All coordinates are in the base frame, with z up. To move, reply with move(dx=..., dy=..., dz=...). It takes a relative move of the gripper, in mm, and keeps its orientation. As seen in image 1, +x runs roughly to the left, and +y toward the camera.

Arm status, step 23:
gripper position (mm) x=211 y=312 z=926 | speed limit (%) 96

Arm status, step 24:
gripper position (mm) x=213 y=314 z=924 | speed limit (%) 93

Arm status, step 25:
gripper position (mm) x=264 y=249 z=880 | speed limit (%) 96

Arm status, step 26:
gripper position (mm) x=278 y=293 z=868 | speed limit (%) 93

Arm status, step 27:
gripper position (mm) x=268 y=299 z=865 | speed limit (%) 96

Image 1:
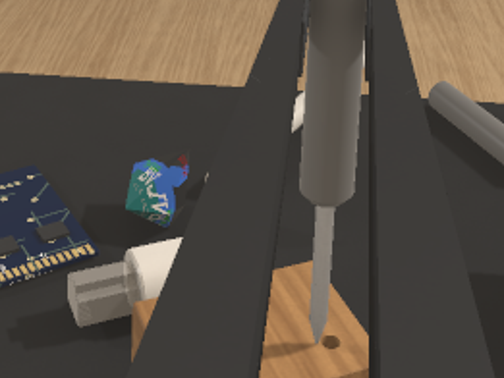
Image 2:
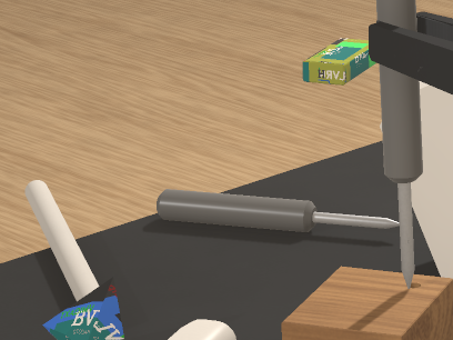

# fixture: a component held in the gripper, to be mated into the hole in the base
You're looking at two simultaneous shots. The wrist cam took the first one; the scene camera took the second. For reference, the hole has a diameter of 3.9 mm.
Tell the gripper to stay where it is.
move(dx=0, dy=0, dz=0)

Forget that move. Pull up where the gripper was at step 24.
x=213 y=314 z=924
